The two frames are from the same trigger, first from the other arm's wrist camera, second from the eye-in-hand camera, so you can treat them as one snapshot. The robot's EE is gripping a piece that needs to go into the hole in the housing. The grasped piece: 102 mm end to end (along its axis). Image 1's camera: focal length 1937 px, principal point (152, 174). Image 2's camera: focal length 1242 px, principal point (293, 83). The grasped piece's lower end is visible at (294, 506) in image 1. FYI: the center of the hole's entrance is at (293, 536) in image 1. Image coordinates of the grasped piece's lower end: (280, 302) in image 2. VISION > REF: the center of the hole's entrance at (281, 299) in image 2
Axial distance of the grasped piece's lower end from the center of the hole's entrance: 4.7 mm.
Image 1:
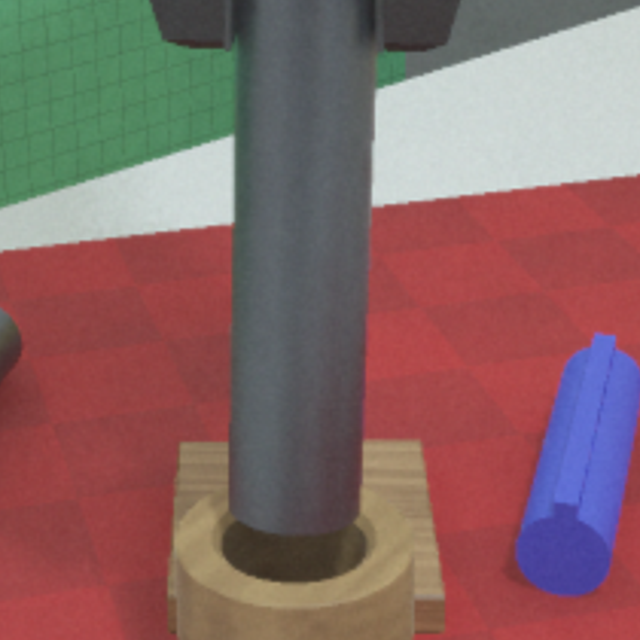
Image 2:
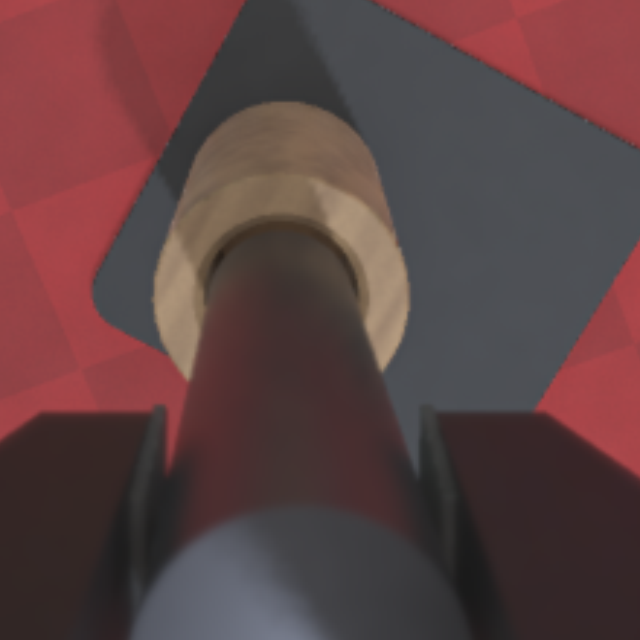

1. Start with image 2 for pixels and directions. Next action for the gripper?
Tilt the piece's rear end 7° farther from the camera, pivoting on its tip. Move the piece 1.1 mm farther from the camera. Then guide it straight in.
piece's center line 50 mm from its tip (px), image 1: (302, 192)
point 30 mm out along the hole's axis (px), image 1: (292, 362)
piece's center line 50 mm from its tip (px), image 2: (286, 410)
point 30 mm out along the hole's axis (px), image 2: (278, 382)
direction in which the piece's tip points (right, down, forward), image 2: [-0.02, -0.04, 1.00]
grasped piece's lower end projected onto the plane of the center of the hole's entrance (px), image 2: (281, 291)
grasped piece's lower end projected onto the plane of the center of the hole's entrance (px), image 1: (294, 532)
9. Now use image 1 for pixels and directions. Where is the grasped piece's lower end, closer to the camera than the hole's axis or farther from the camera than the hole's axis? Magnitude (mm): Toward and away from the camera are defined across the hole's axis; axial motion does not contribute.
farther, 1.1 mm
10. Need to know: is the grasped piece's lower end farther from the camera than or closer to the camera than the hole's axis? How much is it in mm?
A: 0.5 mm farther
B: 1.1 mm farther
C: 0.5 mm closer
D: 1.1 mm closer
B
